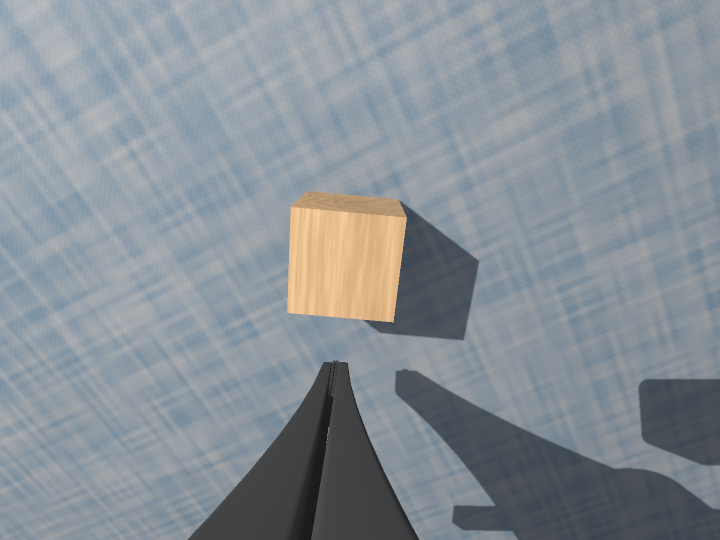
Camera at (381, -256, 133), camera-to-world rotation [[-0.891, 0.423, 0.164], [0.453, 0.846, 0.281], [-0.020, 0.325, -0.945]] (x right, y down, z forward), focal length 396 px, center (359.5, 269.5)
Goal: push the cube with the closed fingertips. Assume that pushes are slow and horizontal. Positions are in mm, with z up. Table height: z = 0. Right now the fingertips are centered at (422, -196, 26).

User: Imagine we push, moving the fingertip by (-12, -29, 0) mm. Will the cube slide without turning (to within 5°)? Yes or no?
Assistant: No
